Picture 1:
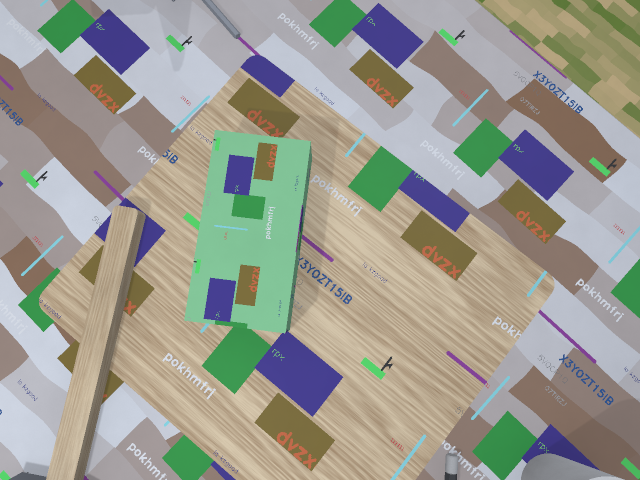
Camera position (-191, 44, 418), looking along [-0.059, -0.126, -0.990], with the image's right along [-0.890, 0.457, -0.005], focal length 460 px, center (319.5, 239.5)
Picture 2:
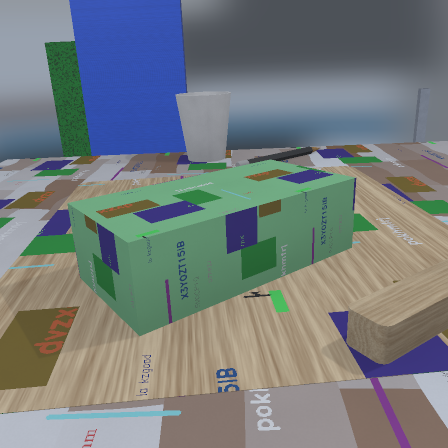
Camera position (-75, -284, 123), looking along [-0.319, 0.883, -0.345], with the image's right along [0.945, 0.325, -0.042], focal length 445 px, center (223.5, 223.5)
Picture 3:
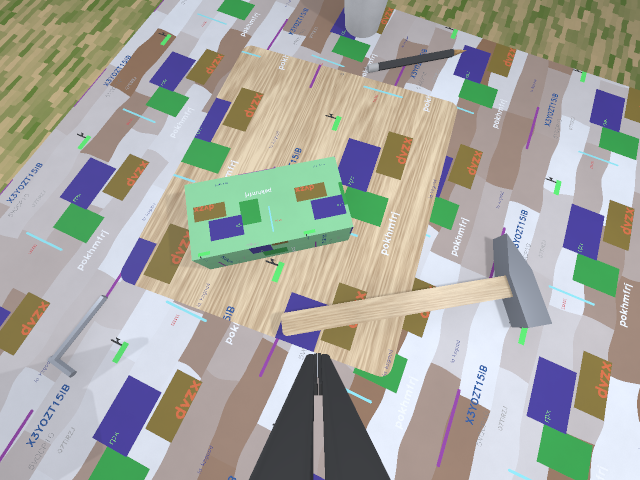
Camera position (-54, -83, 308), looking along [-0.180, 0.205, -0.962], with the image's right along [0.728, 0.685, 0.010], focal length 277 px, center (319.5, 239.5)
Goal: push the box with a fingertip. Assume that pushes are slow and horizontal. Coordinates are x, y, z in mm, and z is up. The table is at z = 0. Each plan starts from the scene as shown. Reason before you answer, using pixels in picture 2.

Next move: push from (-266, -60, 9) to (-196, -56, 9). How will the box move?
Center of mass: (220, 227)
Path: (69, 247) to (167, 255)
Looking along the push, its line passes 17 mm right of the center of mass.
Pushing on the right turns it counterclockwise.
Answer: It slides, and turns counterclockwise by about 25° (seen from above).

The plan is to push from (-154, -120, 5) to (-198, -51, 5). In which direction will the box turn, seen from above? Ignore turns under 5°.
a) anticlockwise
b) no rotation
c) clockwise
Center of mass: (220, 227)
Path: (189, 327) to (168, 258)
Looking along the push, its line passes 34 mm left of the center of mass.
Pushing on the left turns it clockwise.
Answer: c

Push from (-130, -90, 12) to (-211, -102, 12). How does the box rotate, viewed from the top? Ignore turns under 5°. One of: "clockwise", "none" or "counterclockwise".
Center of mass: (220, 227)
Path: (253, 291) to (105, 283)
Looking along the push, its line passes 57 mm left of the center of mass.
Pushing on the left turns it clockwise.
Answer: clockwise

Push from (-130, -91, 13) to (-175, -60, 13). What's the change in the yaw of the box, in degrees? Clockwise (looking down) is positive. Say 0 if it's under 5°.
Center of mass: (220, 227)
Path: (254, 289) to (195, 256)
Looking along the push, its line passes 23 mm left of the center of mass.
Pushing on the left turns it clockwise.
Answer: 19
